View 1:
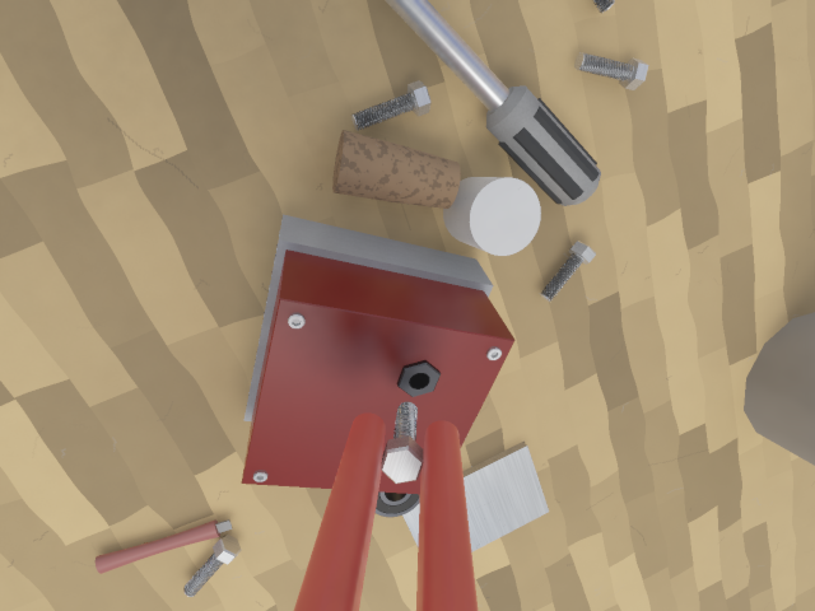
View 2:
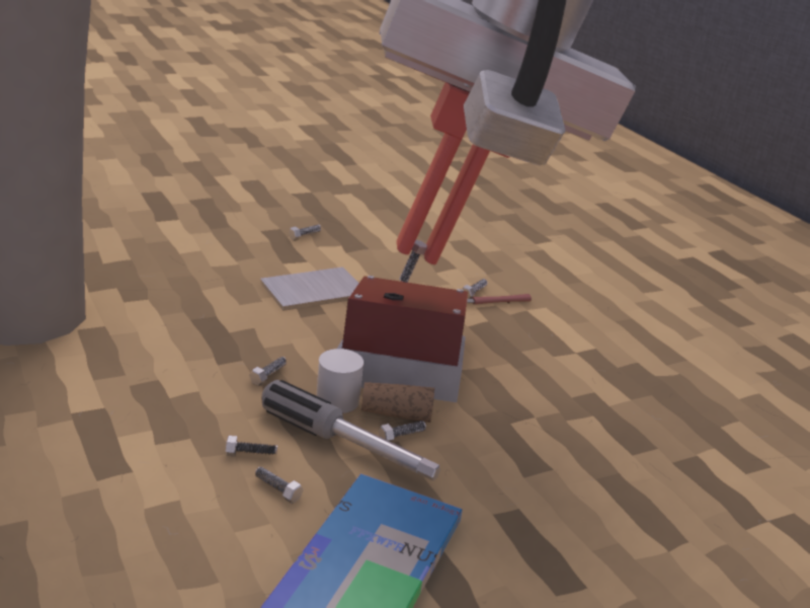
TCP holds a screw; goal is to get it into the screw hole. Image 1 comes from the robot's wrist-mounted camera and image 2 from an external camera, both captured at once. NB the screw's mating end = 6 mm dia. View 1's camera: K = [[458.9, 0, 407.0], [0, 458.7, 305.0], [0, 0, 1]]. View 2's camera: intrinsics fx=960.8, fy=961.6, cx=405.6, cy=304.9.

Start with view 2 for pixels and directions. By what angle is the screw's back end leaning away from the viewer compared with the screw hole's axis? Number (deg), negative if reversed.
-12

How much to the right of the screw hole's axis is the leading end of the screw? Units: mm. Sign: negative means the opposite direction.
+5

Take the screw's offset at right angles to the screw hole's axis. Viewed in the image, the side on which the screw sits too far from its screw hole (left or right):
Right

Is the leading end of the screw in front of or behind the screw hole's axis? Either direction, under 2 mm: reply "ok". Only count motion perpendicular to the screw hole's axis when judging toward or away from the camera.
Behind

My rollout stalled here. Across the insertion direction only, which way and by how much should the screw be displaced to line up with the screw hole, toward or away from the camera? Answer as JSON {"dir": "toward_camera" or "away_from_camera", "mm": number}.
{"dir": "toward_camera", "mm": 4}

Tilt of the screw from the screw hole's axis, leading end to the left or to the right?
Left
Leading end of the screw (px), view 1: (407, 410)
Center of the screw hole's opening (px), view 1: (419, 381)
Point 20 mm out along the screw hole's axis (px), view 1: (433, 429)
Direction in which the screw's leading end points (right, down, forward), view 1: [0.05, -0.27, 0.96]
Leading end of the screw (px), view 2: (403, 280)
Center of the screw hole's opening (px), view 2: (393, 295)
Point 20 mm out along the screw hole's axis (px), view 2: (398, 263)
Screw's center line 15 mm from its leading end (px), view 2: (412, 259)
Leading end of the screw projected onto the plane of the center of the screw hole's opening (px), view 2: (401, 294)
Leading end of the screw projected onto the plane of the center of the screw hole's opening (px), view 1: (402, 389)
